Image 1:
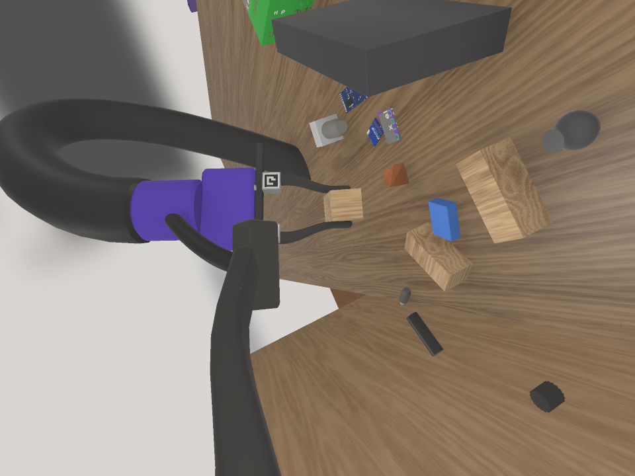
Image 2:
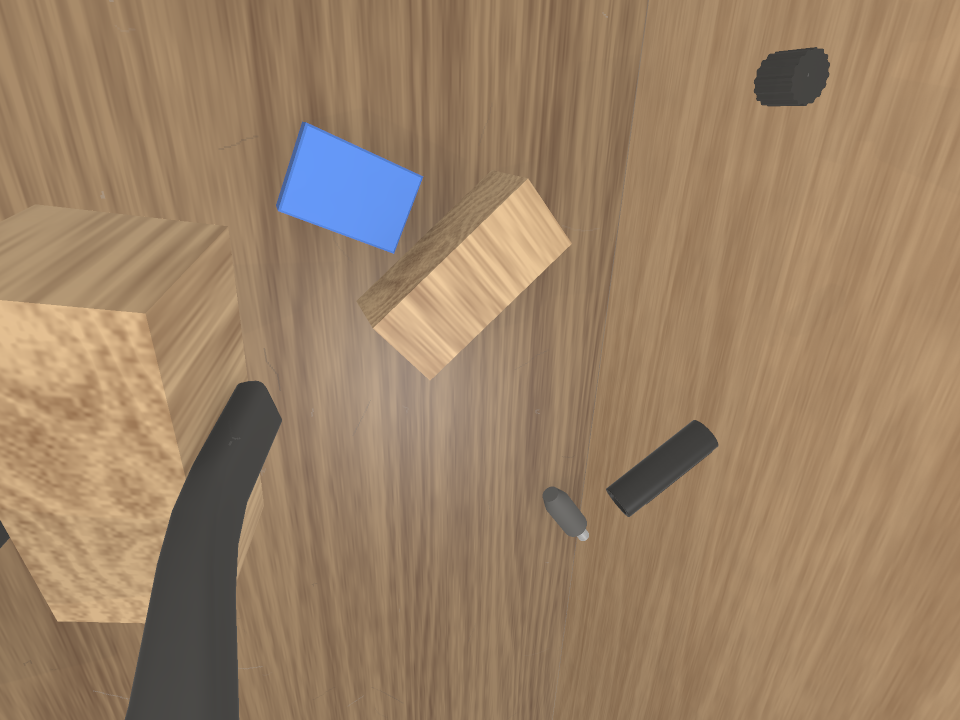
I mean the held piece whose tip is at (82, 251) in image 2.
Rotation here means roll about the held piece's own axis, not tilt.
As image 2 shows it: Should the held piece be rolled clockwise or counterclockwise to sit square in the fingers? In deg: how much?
5 degrees clockwise

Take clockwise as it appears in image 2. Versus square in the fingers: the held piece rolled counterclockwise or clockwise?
Counterclockwise

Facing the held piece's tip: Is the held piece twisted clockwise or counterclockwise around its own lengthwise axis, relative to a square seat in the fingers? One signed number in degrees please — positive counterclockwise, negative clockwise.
5
